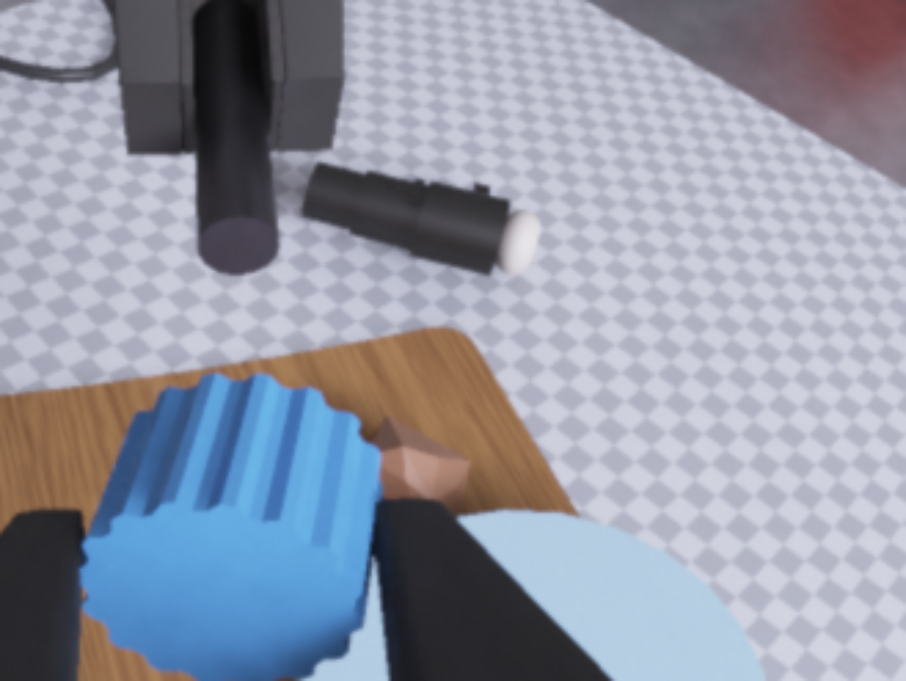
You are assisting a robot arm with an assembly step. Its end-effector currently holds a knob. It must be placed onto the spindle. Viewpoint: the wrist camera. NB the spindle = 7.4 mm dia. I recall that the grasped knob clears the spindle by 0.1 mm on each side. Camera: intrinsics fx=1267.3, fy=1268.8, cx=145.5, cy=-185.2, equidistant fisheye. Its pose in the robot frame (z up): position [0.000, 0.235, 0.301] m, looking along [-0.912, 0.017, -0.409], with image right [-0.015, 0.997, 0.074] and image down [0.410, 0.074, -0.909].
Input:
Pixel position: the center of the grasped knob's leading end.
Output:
x=251, y=471

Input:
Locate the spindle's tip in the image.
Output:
x=238, y=246

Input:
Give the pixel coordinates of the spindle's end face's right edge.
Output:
x=280, y=244

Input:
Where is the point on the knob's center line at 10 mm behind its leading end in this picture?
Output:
x=227, y=565

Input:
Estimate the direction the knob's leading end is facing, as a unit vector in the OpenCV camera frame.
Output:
[0.23, -0.24, 0.94]

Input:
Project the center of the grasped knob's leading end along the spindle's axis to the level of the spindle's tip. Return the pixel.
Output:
x=238, y=246

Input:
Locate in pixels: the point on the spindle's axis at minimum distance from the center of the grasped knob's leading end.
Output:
x=251, y=472

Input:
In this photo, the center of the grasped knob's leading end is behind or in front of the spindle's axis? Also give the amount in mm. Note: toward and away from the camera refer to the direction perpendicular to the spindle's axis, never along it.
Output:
in front, 0.1 mm

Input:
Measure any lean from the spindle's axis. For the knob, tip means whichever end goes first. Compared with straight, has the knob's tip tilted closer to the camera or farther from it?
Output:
Farther from the camera.

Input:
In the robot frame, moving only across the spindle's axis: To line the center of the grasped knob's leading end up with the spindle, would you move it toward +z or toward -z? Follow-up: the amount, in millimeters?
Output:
-z, 0.1 mm

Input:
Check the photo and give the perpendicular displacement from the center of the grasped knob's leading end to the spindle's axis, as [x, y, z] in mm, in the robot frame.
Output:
[0.0, 0.0, -0.1]

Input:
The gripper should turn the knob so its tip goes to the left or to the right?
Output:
So the tip goes to the left.

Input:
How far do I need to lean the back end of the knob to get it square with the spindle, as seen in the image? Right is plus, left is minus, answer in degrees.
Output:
12°

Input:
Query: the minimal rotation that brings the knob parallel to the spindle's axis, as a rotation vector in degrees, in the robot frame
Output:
[0, 9, 13]
